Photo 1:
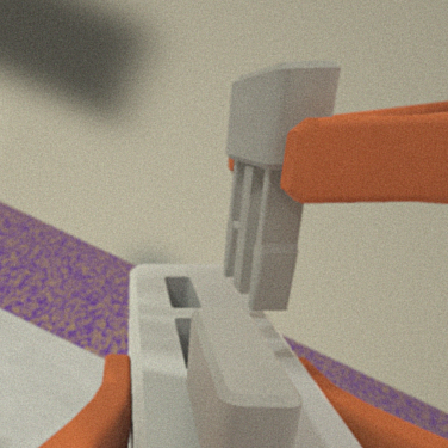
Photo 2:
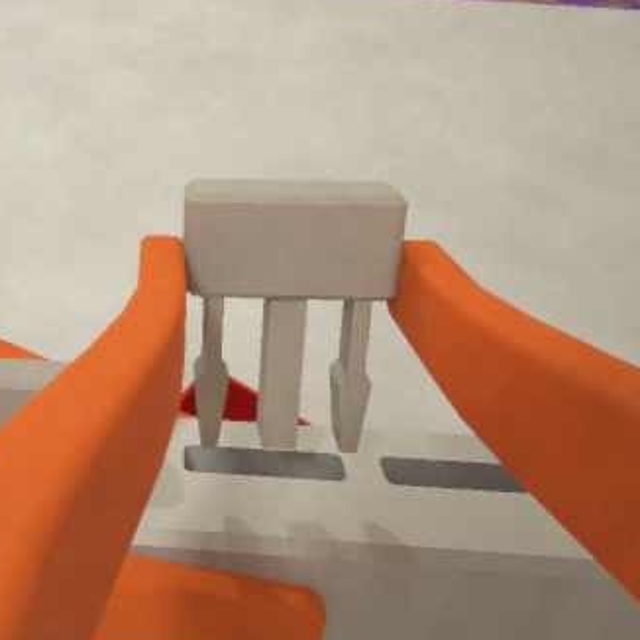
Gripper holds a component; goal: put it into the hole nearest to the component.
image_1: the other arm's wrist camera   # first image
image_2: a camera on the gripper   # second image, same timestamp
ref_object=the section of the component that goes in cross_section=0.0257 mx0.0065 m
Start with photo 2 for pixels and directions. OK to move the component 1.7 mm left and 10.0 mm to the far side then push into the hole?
No. Twist the component 2 degrees clockwise, as seen from its rear end. Then make that move, and push it straight in.

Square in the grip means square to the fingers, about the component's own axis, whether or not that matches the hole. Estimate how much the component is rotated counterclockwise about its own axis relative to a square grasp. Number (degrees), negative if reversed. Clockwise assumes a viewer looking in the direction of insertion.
0
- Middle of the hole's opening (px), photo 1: (197,341)
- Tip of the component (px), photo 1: (251,290)
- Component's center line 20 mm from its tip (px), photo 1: (264,188)
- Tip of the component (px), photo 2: (275,437)
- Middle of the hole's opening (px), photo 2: (263,462)
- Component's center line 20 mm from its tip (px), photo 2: (283,317)
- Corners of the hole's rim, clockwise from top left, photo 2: (184,444), (340,454), (348,481), (183,471)
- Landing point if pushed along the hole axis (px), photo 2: (271,501)
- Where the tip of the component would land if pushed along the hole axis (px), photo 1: (245,340)
